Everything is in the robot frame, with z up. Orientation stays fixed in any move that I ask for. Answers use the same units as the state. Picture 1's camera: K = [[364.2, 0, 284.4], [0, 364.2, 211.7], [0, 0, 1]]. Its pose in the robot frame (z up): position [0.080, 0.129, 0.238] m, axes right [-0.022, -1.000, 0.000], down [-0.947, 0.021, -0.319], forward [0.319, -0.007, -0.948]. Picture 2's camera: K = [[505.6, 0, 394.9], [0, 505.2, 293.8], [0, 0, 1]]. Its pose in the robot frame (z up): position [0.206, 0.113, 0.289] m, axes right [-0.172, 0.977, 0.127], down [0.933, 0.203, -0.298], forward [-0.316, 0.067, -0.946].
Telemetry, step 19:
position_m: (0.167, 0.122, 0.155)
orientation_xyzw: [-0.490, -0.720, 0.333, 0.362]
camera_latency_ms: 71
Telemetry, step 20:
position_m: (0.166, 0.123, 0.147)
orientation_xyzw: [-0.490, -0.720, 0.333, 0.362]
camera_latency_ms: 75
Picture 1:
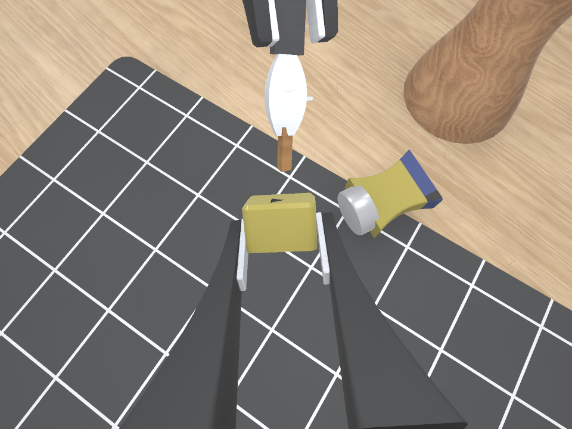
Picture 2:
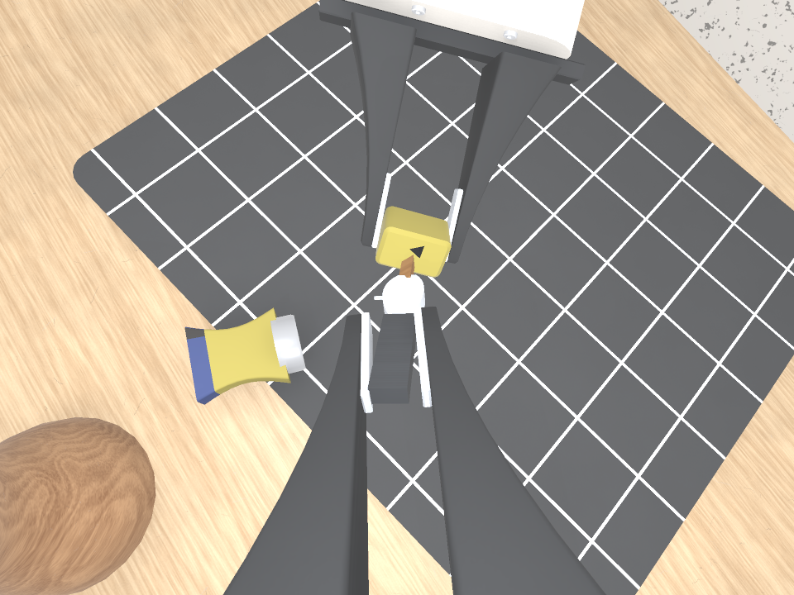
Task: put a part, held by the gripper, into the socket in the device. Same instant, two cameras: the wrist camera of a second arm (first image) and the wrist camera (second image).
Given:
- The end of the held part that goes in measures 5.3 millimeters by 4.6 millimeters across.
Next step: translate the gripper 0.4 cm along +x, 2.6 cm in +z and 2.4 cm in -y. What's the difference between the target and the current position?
(0.004, -0.024, 0.026)
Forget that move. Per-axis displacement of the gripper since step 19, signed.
(-0.001, 0.001, -0.008)
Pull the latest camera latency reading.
75 ms
